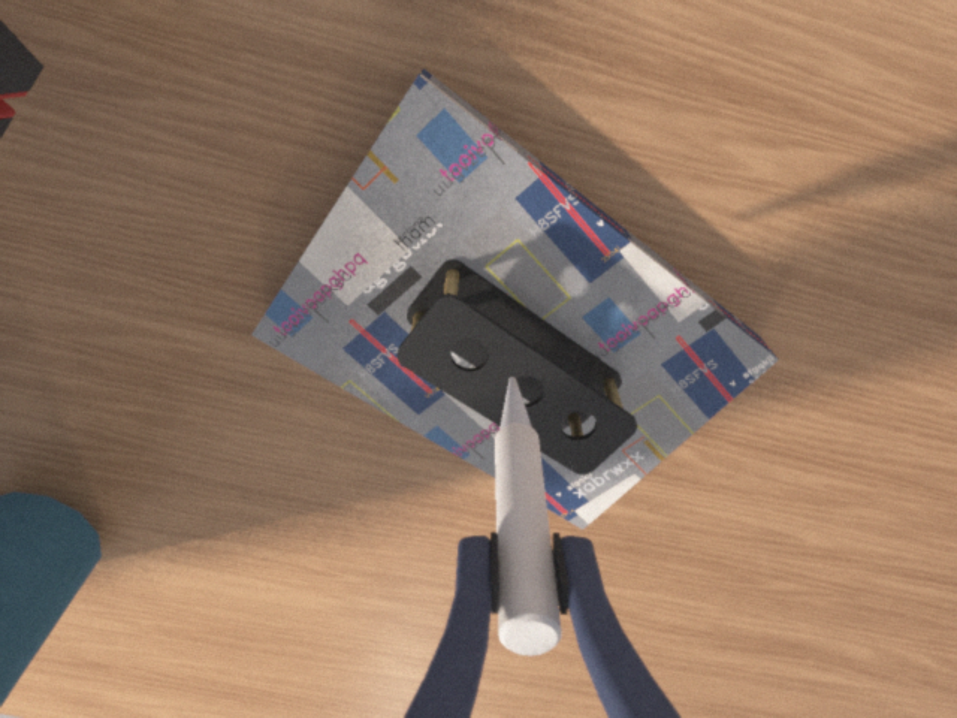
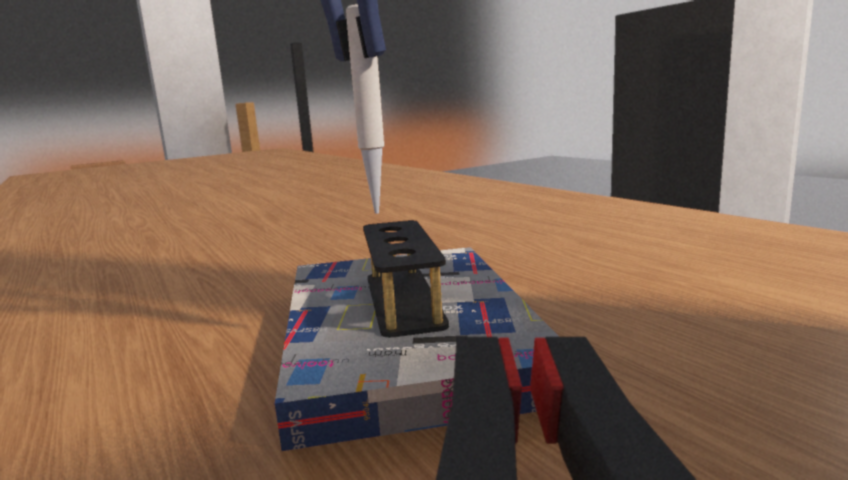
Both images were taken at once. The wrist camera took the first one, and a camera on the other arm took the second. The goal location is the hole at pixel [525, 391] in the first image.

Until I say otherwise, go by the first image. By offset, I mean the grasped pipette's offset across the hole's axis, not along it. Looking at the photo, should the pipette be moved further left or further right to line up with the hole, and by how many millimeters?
Further right, 4.3 mm

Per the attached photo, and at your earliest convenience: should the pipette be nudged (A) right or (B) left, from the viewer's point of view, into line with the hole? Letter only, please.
A

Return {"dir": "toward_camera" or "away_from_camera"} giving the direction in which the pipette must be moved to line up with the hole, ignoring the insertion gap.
{"dir": "away_from_camera"}
